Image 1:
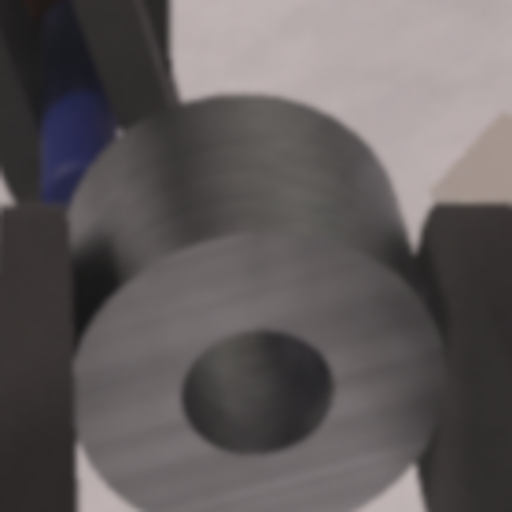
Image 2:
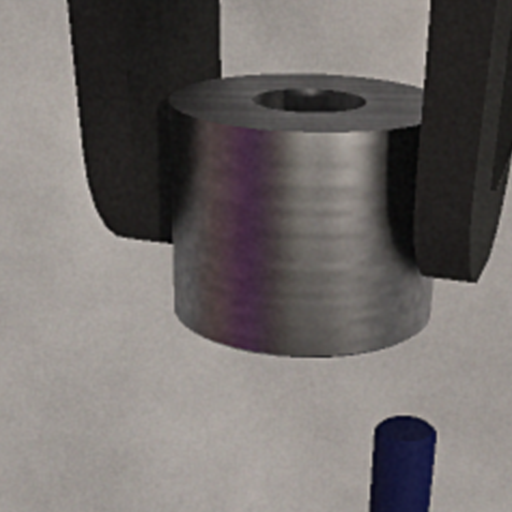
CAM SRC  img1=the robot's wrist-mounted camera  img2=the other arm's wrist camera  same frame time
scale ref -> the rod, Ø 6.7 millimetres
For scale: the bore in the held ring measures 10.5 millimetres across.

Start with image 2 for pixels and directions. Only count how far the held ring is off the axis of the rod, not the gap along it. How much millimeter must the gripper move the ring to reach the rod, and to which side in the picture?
11.3 mm to the right
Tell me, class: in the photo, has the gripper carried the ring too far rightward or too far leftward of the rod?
It has carried it too far leftward.
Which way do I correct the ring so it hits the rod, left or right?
right
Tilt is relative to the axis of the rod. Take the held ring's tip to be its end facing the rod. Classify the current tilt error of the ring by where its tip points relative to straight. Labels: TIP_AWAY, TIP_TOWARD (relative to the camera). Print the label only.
TIP_TOWARD
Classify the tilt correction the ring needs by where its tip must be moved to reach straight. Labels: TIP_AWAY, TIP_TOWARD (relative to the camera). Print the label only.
TIP_AWAY
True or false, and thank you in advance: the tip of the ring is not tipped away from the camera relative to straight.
True
